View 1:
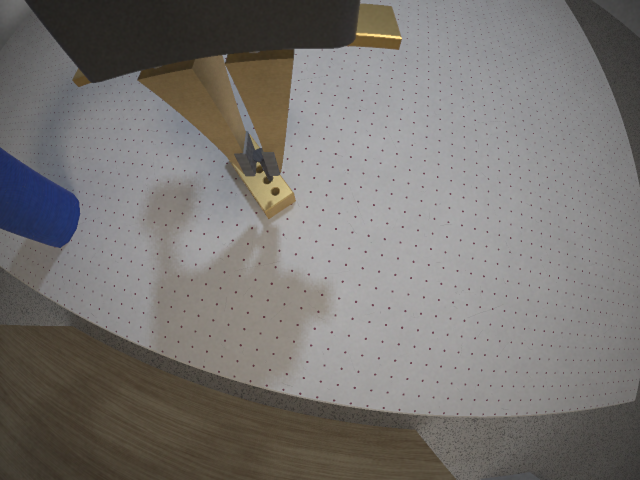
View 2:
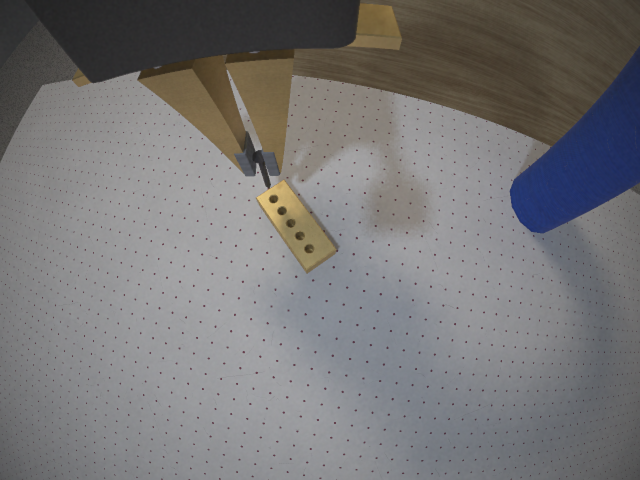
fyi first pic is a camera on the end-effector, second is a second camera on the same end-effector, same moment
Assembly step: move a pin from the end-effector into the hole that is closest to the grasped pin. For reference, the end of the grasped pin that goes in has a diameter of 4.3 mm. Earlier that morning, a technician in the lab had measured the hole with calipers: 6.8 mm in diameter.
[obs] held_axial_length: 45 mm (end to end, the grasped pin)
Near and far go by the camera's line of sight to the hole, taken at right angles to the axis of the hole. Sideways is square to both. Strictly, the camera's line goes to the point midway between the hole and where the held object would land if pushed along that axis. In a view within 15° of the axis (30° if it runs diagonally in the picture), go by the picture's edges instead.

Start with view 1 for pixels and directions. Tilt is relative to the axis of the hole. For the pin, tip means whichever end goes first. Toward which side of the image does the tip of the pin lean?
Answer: Right
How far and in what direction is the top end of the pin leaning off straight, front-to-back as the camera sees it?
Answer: 2° toward the camera
